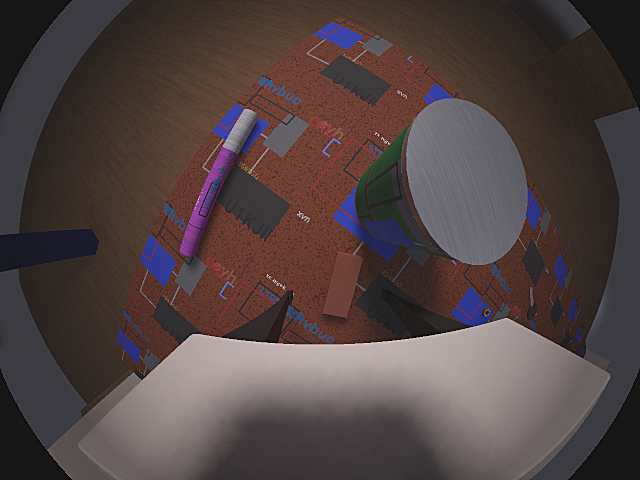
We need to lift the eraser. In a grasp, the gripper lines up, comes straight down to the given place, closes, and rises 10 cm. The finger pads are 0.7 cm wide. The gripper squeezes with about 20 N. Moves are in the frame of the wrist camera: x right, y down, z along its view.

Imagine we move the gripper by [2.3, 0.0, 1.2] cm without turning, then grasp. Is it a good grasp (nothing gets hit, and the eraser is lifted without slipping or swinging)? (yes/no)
yes

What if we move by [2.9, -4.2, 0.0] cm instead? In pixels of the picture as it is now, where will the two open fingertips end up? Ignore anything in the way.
[330, 240] and [415, 241]

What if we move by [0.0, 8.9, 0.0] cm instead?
[296, 384] and [373, 381]

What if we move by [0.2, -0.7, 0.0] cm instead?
[295, 285] and [384, 285]

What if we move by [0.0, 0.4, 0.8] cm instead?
[294, 296] and [378, 295]
